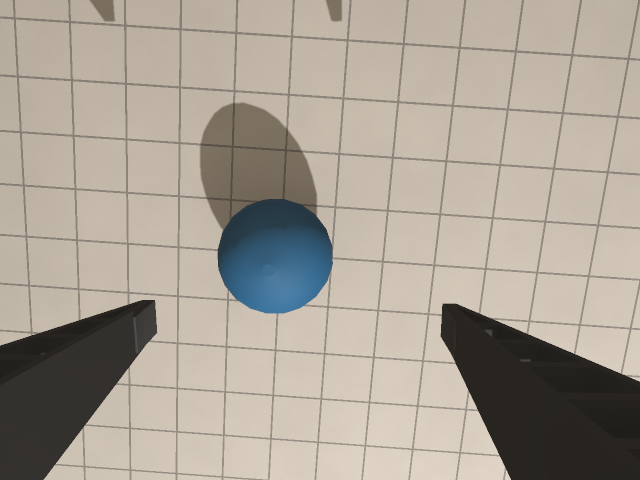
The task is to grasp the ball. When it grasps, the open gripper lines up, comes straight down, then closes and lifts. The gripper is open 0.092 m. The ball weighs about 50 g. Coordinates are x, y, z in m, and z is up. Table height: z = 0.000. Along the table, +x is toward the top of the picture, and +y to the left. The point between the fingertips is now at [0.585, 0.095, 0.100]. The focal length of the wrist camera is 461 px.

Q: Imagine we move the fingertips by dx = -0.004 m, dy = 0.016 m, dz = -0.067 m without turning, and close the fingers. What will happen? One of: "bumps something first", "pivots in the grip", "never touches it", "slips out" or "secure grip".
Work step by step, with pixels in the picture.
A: Open fingertips: [175, 273] and [371, 275]
Their height above the table: 0.033 m
Way in: clear.
The fingers overlap it by 0.022 m from their tips.
Width at the pads: 0.052 m
Once gripped, the pads press on it about 10° from head-on.
Weight: about 50 g
Center of mass: [275, 255], 0.008 m horizontally from the middle of where it's gripped
The pads can hold that.
Answer: secure grip

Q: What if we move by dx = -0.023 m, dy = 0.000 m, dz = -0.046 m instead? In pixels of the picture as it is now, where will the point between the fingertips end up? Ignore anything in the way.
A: [305, 330]

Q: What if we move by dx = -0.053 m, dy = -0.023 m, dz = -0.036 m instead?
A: [360, 408]

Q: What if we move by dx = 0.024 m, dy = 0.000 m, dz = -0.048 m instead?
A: [305, 222]

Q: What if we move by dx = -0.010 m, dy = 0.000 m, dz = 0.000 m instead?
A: [298, 349]
